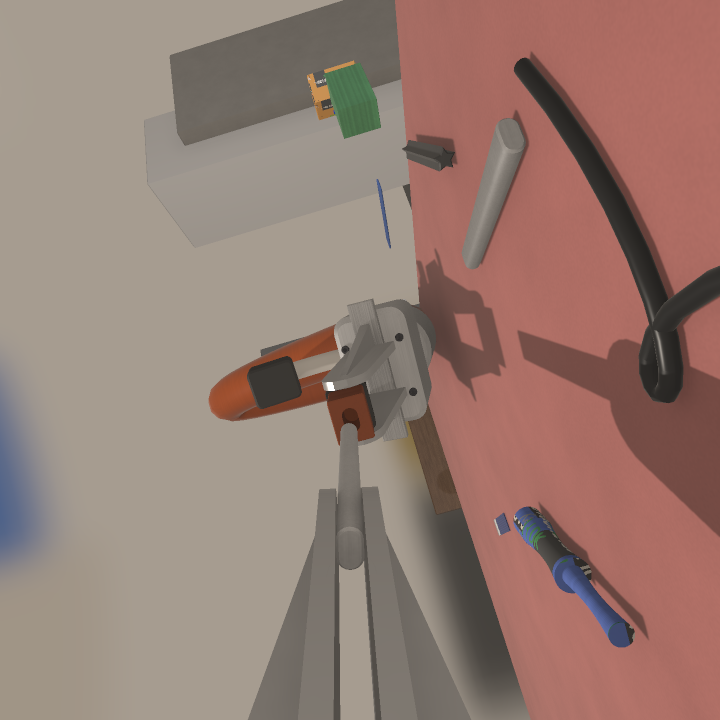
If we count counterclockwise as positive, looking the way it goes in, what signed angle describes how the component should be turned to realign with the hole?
13.1°
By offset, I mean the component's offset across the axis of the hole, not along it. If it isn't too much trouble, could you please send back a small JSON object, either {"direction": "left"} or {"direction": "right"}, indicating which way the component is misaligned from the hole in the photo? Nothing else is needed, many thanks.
{"direction": "left"}
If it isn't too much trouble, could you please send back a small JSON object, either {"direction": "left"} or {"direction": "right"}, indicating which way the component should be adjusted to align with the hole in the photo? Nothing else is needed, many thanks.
{"direction": "right"}
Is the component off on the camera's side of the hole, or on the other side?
the camera's side
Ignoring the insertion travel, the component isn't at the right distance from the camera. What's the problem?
It's too close to the camera.
